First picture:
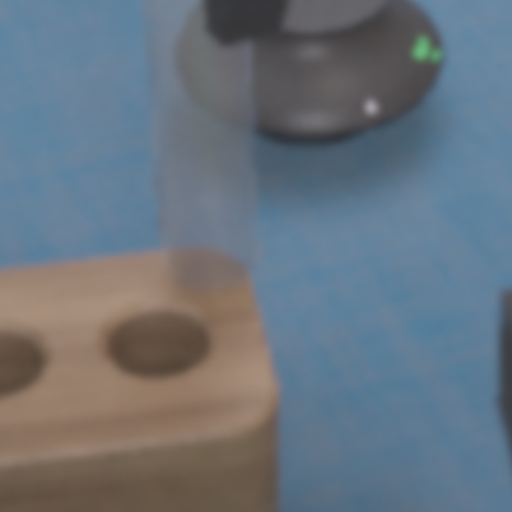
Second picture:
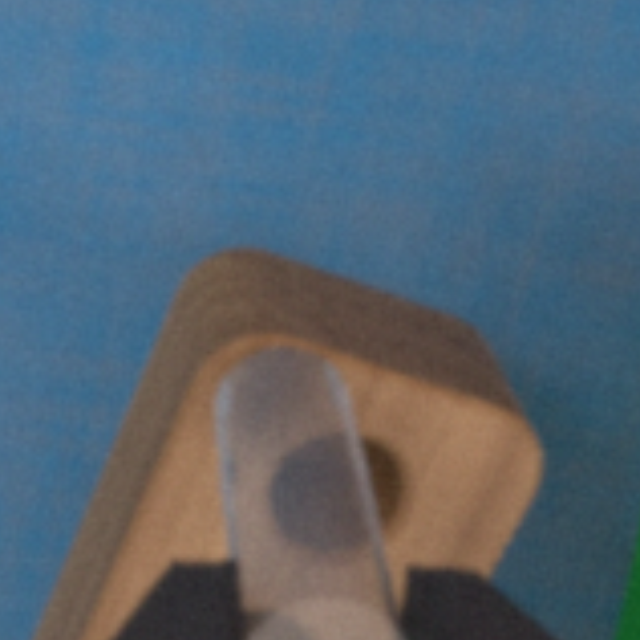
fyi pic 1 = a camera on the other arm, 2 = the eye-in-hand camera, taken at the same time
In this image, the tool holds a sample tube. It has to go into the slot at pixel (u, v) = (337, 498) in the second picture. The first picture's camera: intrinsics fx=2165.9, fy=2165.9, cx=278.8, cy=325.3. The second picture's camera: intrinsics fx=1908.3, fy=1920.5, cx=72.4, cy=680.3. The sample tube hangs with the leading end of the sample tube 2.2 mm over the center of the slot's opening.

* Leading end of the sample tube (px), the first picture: (210, 265)
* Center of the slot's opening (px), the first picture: (157, 338)
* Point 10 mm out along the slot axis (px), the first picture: (152, 269)
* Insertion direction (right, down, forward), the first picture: [0.01, 0.74, 0.67]
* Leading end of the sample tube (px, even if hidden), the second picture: (280, 405)
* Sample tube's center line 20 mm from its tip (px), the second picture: (299, 521)
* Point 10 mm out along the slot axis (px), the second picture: (354, 558)
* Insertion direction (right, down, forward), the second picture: [-0.02, -0.55, 0.83]
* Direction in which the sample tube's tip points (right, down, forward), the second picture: [0.02, -0.54, 0.84]
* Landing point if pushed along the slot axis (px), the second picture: (277, 393)
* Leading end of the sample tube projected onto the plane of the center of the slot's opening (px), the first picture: (210, 280)
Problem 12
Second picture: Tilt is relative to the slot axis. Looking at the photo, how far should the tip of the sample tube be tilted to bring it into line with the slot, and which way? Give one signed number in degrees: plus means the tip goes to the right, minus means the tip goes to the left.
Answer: -2°
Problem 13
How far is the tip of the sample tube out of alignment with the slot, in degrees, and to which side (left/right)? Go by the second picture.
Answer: 2 degrees, right
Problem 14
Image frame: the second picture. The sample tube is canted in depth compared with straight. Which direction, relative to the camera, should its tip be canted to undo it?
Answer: Toward the camera
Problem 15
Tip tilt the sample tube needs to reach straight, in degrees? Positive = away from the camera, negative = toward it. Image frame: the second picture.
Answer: -2°
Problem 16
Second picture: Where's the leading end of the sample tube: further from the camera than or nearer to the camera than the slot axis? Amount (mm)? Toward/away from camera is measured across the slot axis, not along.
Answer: Nearer, 11.0 mm
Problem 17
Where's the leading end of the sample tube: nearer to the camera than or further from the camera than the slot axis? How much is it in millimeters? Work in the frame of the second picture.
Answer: Nearer, 11.0 mm
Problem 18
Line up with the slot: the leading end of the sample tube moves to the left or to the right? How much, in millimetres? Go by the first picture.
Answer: Left, 6.3 mm
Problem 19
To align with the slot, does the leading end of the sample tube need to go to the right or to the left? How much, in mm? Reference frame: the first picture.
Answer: Left, 6.3 mm
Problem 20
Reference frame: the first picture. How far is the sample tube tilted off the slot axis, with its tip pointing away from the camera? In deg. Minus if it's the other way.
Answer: -3
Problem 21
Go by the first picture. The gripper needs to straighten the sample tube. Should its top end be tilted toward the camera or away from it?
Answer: toward
